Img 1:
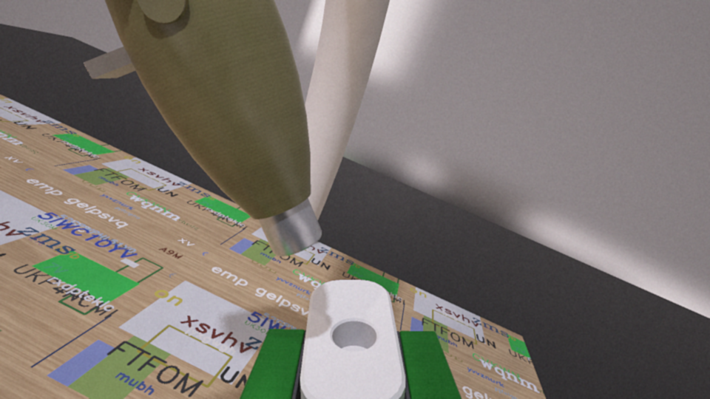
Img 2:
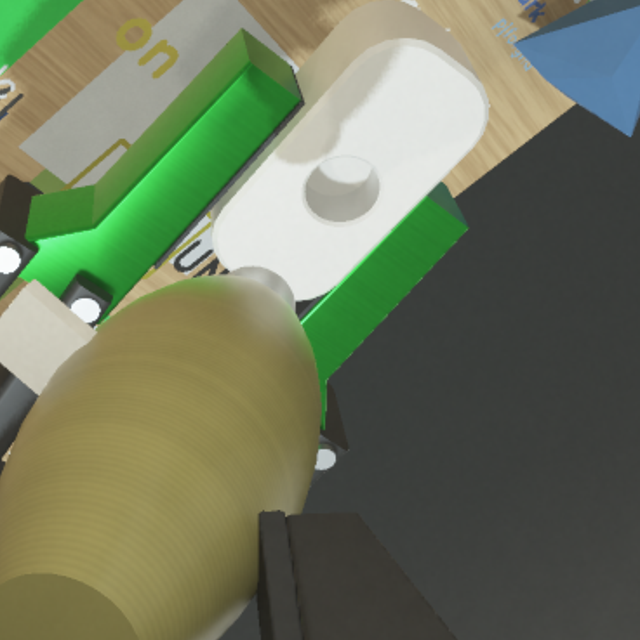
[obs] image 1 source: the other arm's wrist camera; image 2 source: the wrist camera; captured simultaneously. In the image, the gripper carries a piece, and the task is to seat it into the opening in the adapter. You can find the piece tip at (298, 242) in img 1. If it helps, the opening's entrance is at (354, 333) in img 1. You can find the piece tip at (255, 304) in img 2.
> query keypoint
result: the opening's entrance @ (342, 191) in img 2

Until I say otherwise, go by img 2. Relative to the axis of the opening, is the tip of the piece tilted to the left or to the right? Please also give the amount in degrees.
Right, 11°
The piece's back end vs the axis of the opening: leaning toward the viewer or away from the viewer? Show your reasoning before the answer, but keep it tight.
Tip at (255, 304)
50 mm back along its center line: (146, 496)
If it were straight, that would be at (286, 630)
The difference has a component of 124.2 px toward the viewer
At about 8.19 px/mm, that's 124.2 / 8.19 = 15.2 mm
Its back end leans asin(15.2 / 50) = 18° that way, so its tip points away from the viewer
Final answer: Toward
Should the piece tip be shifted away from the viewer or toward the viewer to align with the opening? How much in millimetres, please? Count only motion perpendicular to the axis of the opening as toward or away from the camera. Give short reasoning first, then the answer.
Img 2: tip at (255, 304), opening at (342, 191)
Img 1: tip at (298, 242), opening at (354, 333)
Let g be the gap along the axis, d the offset away from img 2's camera, and s the offset to the right in img 2
s ≈ -14.2 mm
In img 2 it looks 11.0 mm out along the axis: 0.5 g + 0.86 d + 0.07 s = 11.0
In img 1 it looks 16.9 mm out along the axis: 0.77 g - 0.41 d + 0.5 s = 16.9
Solving: g = 29.5 mm, d = -3.2 mm
Final answer: Away, 3.2 mm
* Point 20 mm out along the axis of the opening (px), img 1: (355, 263)
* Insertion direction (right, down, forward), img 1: [-0.02, 0.93, 0.37]
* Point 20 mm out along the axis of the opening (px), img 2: (360, 265)
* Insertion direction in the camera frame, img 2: [0.01, -0.54, 0.84]
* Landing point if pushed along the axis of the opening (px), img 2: (244, 189)
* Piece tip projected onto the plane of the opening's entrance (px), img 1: (302, 359)
